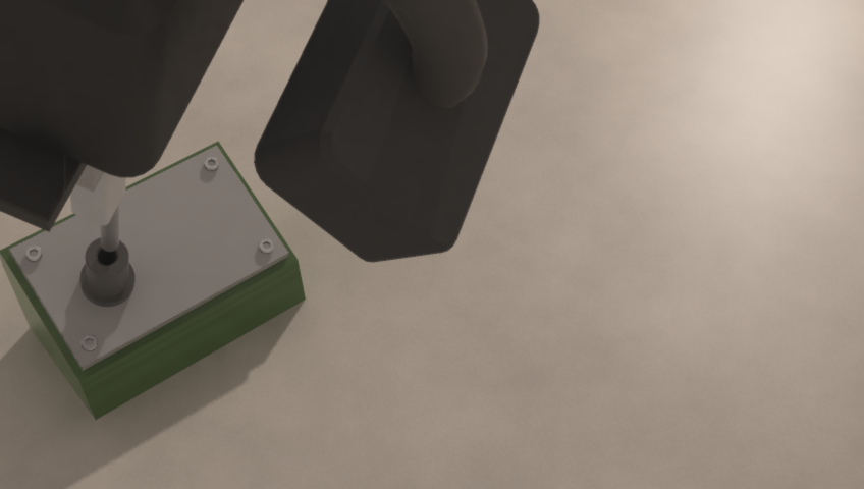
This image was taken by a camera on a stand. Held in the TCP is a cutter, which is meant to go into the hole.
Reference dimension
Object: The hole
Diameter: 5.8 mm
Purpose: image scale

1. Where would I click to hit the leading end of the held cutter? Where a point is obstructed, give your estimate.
(110, 244)
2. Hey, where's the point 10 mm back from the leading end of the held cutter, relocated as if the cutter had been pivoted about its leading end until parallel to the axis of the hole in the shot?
(109, 231)
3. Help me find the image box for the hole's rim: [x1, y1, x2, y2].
[97, 246, 116, 264]
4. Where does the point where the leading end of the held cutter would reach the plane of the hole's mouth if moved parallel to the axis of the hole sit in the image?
(110, 245)
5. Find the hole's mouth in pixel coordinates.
(107, 255)
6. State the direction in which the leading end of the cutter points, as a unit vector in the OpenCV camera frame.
[-0.23, 0.37, 0.90]
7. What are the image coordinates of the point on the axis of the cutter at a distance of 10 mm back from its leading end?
(109, 231)
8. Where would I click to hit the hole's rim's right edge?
(116, 255)
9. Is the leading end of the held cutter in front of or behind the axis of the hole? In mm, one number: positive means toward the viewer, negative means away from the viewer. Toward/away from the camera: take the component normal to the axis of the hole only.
-3.2
